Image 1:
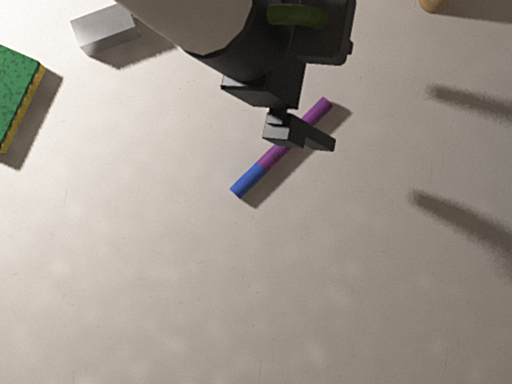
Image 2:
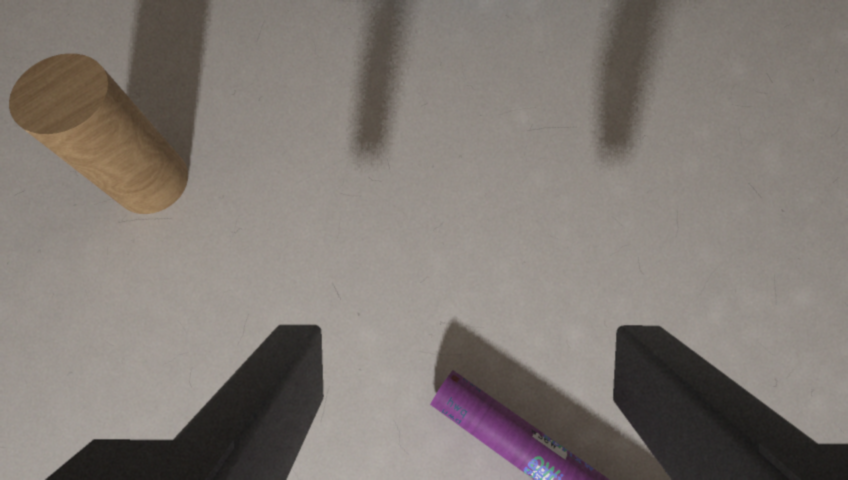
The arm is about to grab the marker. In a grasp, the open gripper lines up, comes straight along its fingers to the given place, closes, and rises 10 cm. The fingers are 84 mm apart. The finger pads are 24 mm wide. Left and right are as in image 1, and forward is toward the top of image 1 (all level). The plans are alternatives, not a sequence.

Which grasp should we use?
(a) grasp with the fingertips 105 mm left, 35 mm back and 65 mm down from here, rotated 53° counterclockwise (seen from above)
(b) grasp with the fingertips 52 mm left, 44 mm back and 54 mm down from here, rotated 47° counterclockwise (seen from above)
(b)

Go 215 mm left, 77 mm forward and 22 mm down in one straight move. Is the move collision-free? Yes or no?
Yes

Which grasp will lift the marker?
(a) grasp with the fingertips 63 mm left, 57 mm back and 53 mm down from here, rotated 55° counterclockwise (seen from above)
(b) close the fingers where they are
(a)

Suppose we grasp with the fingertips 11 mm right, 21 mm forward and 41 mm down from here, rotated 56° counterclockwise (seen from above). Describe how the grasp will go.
The fingers miss it, and close on air.

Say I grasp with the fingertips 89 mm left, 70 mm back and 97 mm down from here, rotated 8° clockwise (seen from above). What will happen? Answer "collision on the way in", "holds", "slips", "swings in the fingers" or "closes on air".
collision on the way in
